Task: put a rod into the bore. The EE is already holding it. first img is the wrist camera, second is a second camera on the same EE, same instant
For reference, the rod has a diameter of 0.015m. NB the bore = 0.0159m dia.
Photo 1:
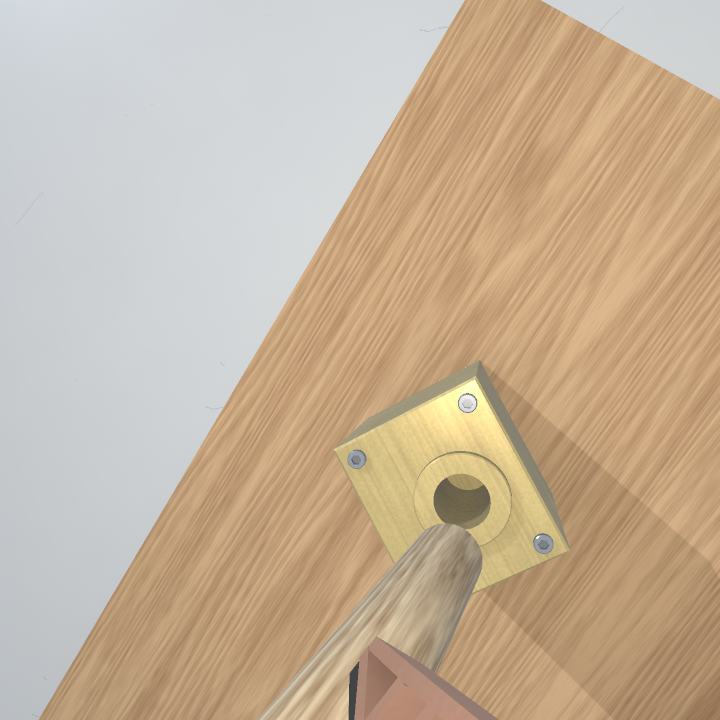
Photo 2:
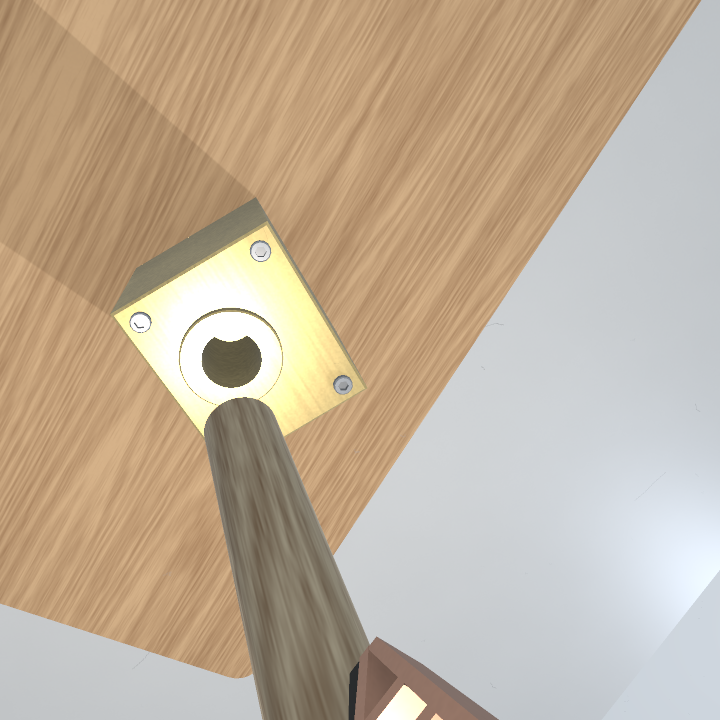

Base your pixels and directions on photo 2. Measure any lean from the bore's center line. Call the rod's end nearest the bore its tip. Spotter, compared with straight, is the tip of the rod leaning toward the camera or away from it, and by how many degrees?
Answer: Toward the camera, 4°

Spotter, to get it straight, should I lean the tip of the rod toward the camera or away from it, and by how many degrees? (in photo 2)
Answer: Away from the camera, 4°

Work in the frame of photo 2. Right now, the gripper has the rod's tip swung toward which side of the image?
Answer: Left

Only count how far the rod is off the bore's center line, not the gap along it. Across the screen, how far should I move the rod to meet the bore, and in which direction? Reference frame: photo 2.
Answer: 1.2 mm to the left
